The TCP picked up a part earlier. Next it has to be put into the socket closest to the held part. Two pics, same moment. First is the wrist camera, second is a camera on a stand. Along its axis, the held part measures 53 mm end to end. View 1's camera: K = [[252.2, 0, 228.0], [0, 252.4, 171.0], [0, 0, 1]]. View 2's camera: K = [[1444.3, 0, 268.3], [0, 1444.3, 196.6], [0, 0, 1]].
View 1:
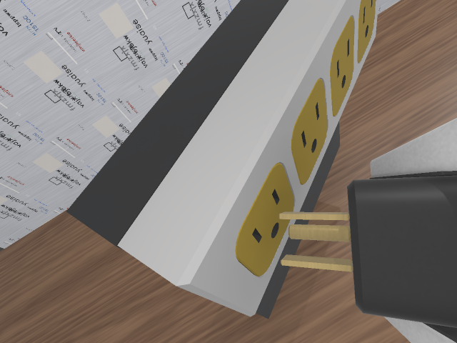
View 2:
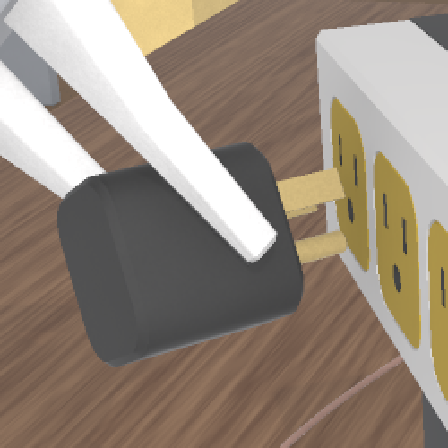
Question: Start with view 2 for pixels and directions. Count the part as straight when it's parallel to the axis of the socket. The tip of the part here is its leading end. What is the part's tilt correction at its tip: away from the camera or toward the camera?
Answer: The tip needs 18.4° toward the camera.
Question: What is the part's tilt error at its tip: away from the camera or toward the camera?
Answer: The tip is off by 18.4° away from the camera.
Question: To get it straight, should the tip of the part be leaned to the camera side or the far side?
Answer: Lean it 18.4° to the camera side.
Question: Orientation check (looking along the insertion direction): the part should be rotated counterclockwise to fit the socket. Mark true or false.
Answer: False
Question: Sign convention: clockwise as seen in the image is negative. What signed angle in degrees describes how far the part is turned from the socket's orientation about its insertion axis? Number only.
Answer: 30.3
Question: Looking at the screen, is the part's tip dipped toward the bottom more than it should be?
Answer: No
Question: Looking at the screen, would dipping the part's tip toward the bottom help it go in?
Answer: Yes
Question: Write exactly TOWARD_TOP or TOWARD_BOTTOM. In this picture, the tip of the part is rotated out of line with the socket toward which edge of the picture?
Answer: TOWARD_TOP
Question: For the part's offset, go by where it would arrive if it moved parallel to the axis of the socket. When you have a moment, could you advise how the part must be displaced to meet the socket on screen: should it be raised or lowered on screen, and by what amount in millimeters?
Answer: Raised, 6 mm
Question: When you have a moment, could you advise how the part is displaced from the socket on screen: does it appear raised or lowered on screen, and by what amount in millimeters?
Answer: Lowered, 6 mm
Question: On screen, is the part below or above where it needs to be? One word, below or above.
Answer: below
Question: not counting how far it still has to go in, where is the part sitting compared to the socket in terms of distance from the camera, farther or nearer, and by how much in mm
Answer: farther, 2 mm
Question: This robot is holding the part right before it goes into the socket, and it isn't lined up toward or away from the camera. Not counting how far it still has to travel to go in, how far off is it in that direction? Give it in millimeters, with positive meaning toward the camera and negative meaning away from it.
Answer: -2 mm
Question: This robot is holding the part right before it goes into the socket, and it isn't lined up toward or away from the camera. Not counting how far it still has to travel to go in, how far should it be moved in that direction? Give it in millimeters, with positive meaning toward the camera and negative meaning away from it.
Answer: +2 mm
